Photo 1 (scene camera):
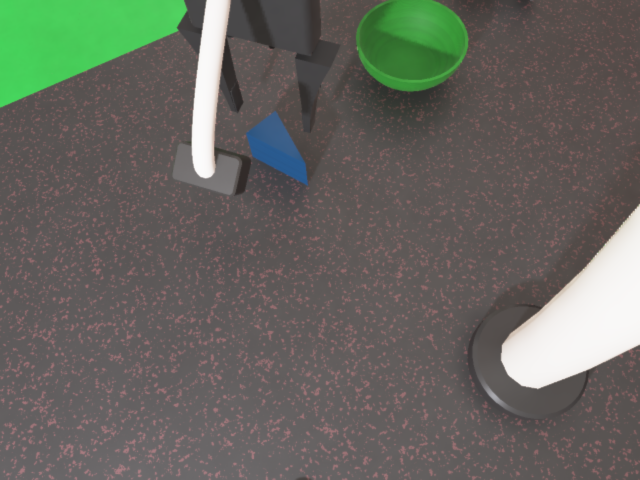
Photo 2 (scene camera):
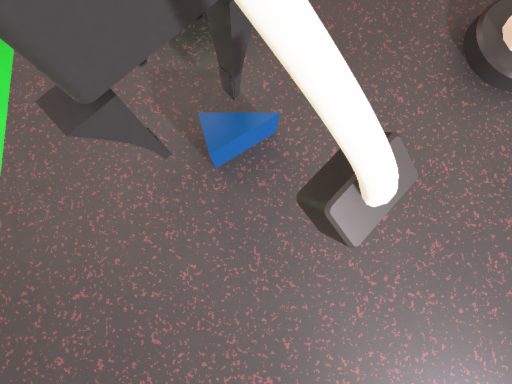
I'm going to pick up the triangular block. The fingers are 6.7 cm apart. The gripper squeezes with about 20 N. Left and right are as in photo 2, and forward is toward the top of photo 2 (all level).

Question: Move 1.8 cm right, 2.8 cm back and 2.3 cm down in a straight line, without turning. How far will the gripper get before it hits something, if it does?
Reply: About 2.2 cm
